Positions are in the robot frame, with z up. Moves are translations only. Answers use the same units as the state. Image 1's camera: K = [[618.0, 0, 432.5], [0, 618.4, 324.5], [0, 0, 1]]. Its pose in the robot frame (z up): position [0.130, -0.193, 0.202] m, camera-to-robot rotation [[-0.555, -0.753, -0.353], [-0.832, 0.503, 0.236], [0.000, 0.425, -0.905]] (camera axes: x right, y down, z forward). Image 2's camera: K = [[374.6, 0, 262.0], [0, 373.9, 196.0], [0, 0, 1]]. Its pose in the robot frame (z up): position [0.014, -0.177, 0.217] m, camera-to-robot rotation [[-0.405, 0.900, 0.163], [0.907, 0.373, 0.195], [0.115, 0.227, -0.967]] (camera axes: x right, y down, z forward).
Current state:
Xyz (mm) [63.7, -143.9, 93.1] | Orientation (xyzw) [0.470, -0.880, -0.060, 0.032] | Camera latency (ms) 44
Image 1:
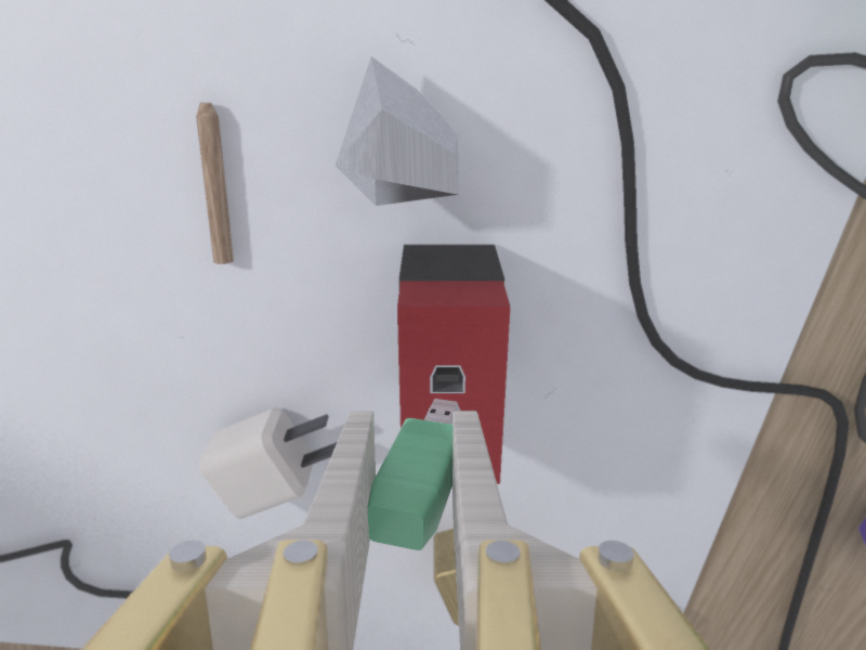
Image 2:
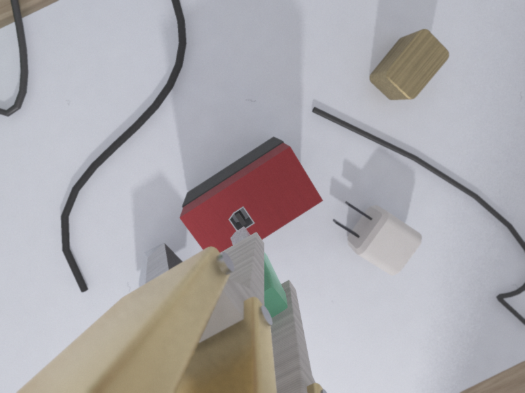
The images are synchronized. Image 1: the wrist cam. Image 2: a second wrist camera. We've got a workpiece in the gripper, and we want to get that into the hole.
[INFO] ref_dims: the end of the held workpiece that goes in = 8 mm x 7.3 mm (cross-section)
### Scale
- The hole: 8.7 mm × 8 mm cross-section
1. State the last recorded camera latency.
44 ms
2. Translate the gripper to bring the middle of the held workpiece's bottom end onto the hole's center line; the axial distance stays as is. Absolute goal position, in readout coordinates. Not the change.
[61.8, -143.8, 93.1]
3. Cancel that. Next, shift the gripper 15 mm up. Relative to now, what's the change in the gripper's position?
[0.0, 0.0, 15.0]
